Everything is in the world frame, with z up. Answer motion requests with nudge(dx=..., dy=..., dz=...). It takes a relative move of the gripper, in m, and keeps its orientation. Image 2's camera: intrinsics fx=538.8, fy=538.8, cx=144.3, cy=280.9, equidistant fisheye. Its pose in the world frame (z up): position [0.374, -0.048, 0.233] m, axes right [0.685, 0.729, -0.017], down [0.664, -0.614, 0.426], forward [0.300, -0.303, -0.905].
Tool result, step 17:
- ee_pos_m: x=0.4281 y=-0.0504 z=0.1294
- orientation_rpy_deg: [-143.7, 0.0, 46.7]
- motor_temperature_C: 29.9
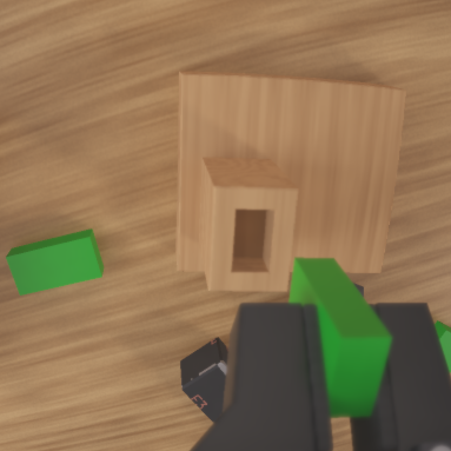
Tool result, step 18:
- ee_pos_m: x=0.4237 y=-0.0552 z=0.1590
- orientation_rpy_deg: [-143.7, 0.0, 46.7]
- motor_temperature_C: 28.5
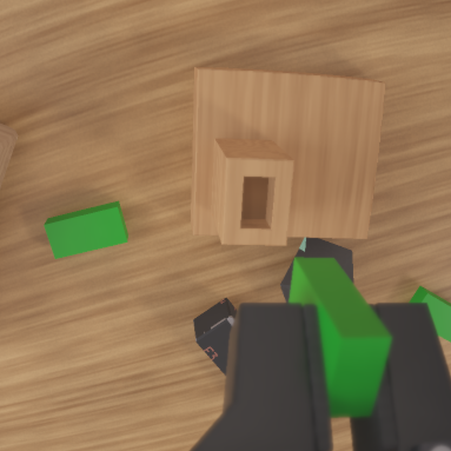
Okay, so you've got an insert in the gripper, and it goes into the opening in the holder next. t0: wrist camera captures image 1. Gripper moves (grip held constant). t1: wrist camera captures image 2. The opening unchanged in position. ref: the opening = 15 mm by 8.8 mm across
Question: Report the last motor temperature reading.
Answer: 28.5 C
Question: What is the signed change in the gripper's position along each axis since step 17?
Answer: x=-0.0044 y=-0.0048 z=0.0296
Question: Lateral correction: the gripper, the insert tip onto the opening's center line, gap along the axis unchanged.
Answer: nudge(dx=0.0001, dy=0.0001, dz=0.0000)
